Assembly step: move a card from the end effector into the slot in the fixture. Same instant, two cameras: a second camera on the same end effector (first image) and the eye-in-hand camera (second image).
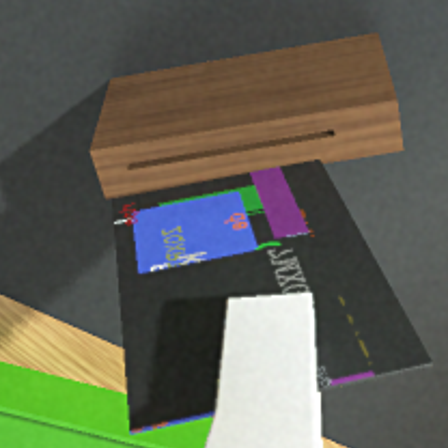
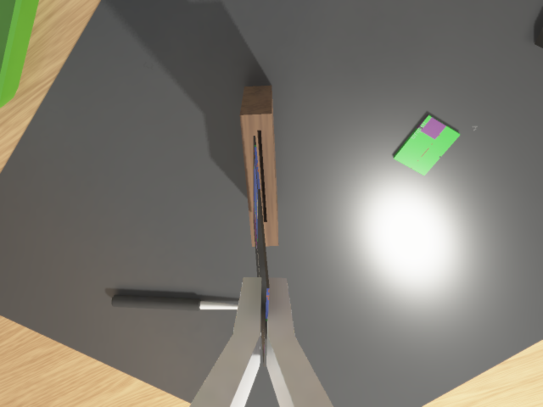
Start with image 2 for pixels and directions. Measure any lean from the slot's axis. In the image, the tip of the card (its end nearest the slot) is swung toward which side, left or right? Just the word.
left

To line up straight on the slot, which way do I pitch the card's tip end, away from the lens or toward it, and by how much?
Away from the lens, 10°

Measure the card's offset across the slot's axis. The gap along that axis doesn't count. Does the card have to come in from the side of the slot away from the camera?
No

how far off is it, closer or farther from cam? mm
closer, 3.4 mm

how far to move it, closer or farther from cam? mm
farther, 3.4 mm

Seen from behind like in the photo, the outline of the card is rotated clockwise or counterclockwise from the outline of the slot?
clockwise

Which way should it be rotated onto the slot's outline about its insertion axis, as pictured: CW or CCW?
CCW

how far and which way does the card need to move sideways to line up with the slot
4.3 mm right
